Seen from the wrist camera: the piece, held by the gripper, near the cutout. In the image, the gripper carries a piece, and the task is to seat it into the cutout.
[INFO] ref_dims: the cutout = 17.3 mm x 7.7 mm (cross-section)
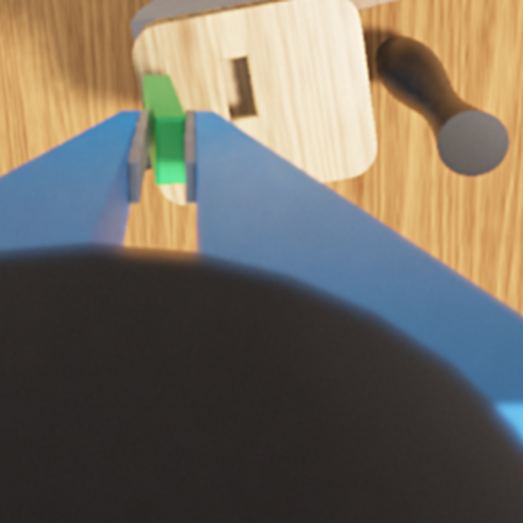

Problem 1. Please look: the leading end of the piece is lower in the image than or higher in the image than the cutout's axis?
Lower
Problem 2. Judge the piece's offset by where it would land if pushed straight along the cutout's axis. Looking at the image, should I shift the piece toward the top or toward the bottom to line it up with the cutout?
Shift it toward the top of the image.
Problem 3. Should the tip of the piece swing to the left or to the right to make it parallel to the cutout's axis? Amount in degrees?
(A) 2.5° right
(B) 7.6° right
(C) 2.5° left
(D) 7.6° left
B
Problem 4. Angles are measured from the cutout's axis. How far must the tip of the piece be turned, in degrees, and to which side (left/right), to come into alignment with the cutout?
7.6 degrees, right
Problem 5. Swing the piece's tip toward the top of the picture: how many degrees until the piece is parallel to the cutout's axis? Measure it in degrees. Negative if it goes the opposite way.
-4.5
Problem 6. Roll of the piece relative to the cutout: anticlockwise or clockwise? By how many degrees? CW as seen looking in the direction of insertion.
Clockwise, 10.5°
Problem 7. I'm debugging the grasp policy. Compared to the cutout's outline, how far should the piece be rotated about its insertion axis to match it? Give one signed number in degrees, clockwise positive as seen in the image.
-10.5°
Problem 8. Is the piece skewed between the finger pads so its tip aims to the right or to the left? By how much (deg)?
Left, 7.6°
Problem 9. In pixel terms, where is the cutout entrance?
(238, 88)
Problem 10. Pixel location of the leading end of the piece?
(156, 103)
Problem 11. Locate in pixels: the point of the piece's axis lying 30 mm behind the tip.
(168, 143)
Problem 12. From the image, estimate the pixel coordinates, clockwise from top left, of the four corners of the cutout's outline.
(219, 60), (247, 55), (257, 116), (229, 121)
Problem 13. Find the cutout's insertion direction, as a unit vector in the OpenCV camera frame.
[0.00, -0.22, 0.98]
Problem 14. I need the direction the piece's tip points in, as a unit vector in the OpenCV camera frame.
[-0.13, -0.29, 0.95]
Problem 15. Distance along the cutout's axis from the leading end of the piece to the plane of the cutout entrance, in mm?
Can't tell exactly from nearly end-on: probably 0 to 17 mm. A look from the side would settle it.
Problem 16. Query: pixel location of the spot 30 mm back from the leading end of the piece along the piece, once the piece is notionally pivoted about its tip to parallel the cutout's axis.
(151, 134)
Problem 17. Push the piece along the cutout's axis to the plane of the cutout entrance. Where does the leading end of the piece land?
(157, 100)
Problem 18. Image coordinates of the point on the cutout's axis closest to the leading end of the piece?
(239, 91)
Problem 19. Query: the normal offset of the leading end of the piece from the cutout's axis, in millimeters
22.4 mm
